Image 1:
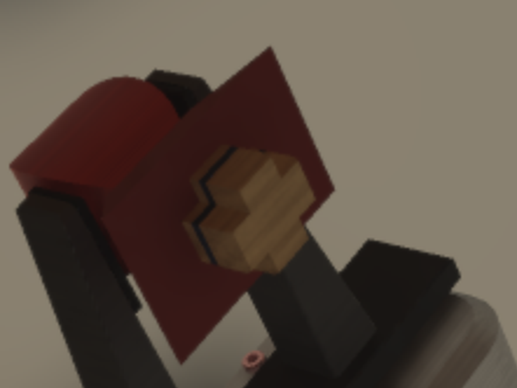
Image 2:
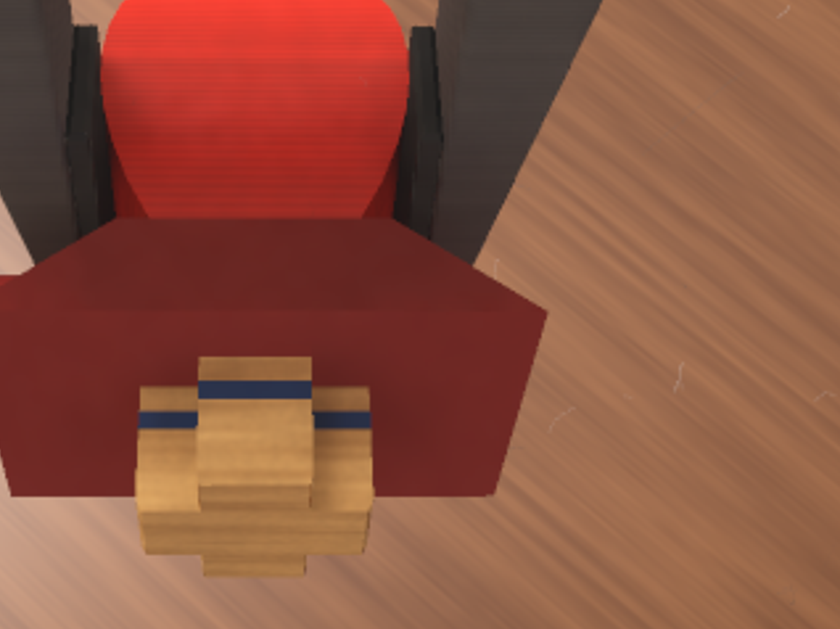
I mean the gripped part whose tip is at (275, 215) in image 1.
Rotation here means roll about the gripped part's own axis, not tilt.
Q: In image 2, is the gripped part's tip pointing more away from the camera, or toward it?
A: Toward

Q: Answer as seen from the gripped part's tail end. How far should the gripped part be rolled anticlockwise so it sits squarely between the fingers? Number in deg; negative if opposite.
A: -0.3

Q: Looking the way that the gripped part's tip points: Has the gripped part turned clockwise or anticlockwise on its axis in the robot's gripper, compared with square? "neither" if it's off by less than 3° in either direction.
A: neither
